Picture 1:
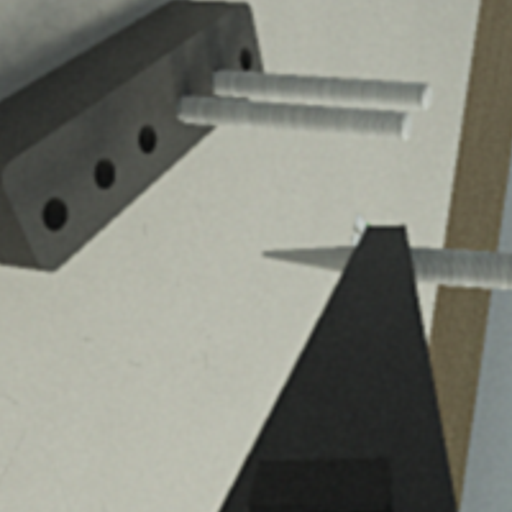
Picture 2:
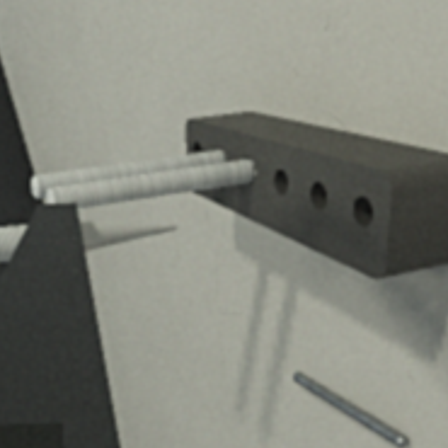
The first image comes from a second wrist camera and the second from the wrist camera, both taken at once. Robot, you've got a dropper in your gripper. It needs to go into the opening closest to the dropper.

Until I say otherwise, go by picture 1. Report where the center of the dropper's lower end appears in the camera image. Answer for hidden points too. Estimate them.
[263, 254]
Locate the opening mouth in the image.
[55, 214]
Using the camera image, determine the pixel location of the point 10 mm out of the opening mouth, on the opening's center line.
[87, 218]
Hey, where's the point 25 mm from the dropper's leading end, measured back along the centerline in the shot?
[359, 260]
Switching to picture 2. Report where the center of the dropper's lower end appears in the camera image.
[176, 226]
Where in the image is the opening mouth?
[362, 211]
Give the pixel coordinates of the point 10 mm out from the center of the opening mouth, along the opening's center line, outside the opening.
[334, 216]
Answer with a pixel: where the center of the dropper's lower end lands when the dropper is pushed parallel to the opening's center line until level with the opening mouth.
[362, 195]
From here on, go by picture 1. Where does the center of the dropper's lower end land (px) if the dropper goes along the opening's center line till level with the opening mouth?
[63, 229]
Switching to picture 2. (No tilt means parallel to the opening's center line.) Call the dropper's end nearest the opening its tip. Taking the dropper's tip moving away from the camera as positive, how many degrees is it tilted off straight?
-6°
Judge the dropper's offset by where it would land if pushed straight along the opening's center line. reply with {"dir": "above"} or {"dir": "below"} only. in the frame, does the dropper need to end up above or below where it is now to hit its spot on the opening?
{"dir": "below"}
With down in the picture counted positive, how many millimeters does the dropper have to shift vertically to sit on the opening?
4.8 mm
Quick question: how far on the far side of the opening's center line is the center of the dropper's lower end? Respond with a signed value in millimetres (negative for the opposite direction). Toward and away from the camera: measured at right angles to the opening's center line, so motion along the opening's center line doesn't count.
-1.3
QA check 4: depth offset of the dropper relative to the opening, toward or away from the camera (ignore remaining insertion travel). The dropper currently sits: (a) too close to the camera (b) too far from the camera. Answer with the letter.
a
